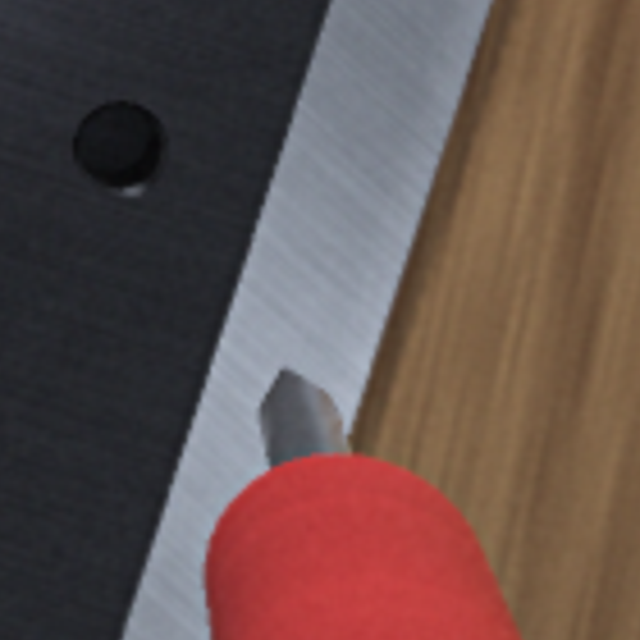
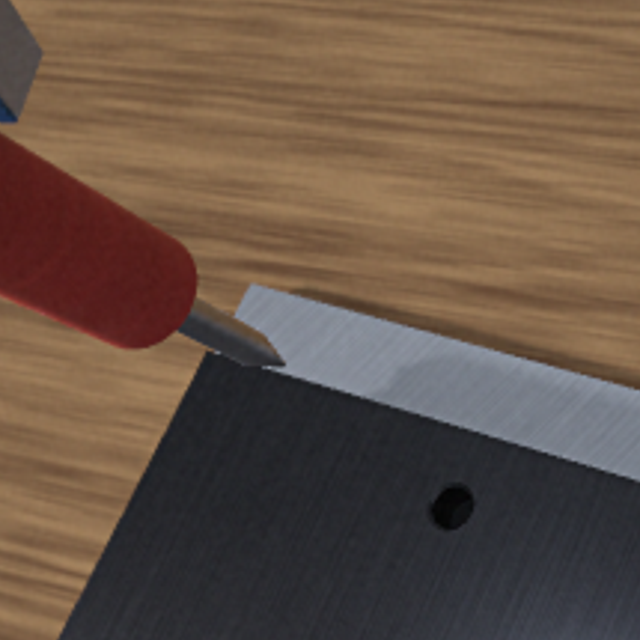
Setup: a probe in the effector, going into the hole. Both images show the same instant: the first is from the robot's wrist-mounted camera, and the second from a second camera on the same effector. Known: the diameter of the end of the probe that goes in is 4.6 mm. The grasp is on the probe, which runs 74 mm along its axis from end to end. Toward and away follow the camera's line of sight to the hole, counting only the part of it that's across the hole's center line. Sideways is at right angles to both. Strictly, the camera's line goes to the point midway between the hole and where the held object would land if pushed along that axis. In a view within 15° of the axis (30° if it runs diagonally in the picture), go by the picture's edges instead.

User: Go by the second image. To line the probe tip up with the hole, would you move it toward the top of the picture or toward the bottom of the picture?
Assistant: down
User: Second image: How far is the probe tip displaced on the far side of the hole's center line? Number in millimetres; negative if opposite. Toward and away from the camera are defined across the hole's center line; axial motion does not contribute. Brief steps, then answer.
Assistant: The second image: tip at x=283, y=364, hole at x=450, y=506
The first image: tip at x=286, y=372, hole at x=121, y=149
Let g be the gap along the axis, d the offset away from the second image's camera, and s the offset downward in the second image
s ≈ -3.4 mm
In the second image it looks 27.2 mm out along the axis: 0.56 g + 0.83 d + 0.01 s = 27.2
In the first image it looks -0.1 mm across the axis (right is positive): 0.93 d - 0.37 s = -0.1
Solving: g = 50.8 mm, d = -1.5 mm
Final answer: -1.5
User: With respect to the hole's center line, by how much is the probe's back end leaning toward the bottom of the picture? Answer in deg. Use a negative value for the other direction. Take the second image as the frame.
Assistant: 5
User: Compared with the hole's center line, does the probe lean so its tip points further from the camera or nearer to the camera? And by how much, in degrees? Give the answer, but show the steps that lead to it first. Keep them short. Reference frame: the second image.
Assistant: If it were straight, the probe would be seen about 44° from end-on
It's seen about 37° from end-on
Its back end leans 44 - 37 = 7° nearer to the camera, so its tip points further from the camera
Final answer: 7 degrees further
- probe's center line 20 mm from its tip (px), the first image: x=328, y=524
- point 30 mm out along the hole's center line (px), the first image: x=186, y=236
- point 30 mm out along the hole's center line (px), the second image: x=350, y=440
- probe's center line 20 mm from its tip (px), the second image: x=180, y=310
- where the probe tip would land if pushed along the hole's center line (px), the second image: x=468, y=494
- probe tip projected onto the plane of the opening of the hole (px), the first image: x=144, y=183
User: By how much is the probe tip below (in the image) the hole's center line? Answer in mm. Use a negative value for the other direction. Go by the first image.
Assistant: 3.1
